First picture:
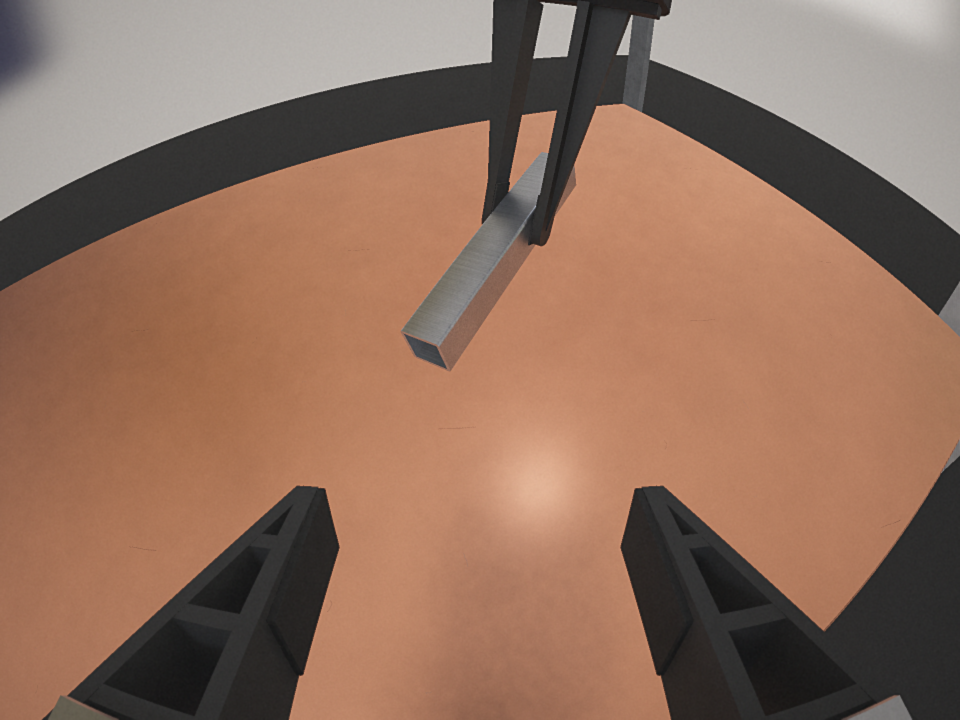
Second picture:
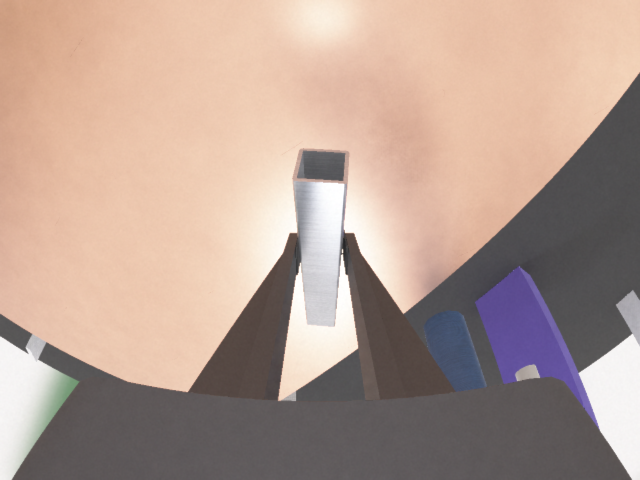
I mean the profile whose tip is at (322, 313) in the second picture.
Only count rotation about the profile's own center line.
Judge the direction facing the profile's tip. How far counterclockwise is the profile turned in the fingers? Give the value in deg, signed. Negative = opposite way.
+5
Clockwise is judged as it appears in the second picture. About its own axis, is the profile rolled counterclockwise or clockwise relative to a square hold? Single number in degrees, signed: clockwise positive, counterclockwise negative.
+5
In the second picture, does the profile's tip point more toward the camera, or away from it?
away
